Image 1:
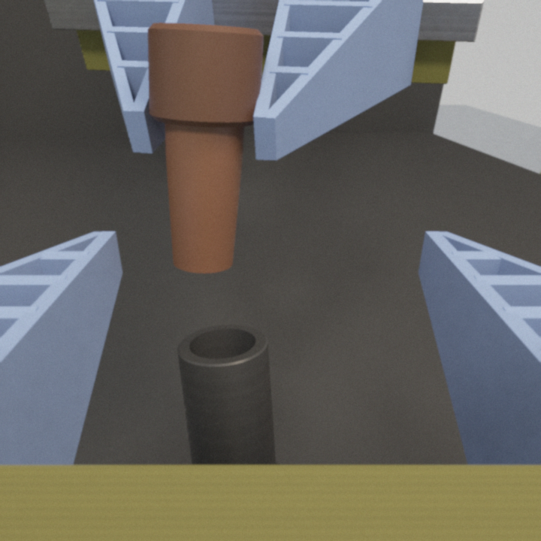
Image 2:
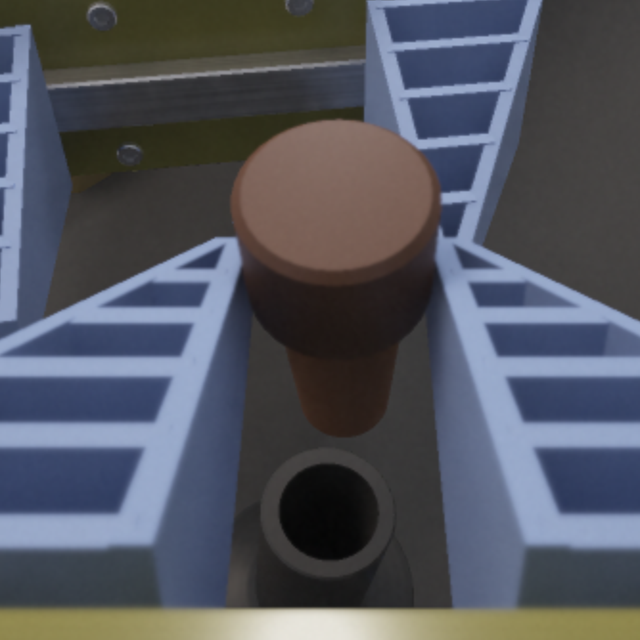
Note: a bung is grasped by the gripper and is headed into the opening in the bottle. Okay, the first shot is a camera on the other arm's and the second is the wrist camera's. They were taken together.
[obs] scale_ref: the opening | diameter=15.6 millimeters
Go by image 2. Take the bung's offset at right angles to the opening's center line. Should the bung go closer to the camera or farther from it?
Closer
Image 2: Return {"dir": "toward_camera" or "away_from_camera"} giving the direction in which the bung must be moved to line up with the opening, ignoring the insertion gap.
{"dir": "toward_camera"}
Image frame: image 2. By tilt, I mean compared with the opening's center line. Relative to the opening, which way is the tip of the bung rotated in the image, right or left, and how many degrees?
Right, 7 degrees
